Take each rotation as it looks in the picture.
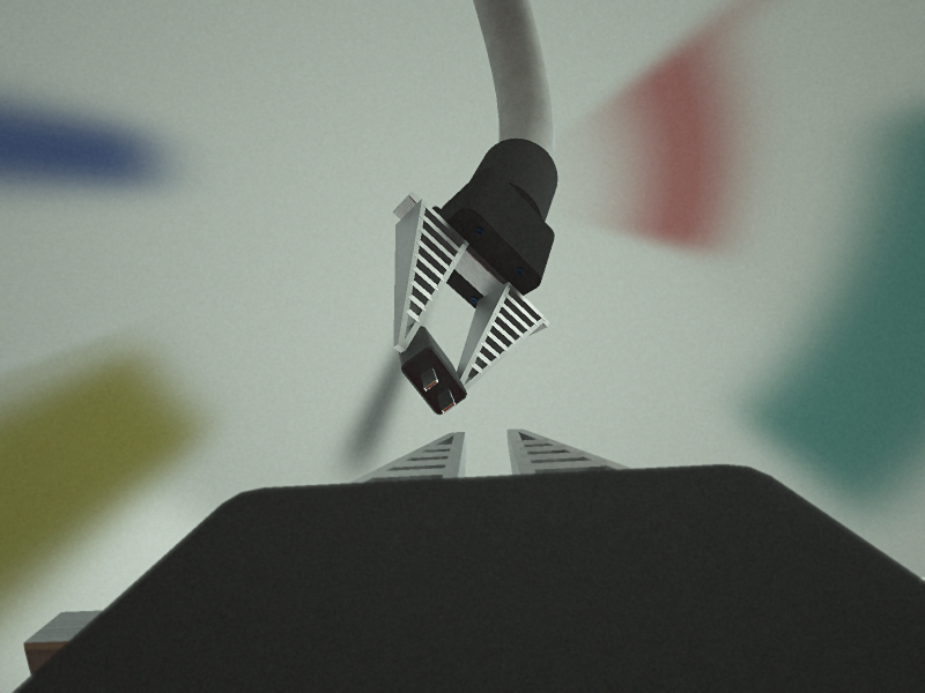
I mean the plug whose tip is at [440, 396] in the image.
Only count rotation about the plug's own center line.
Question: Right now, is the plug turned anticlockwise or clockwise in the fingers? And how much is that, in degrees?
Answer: clockwise, 13°
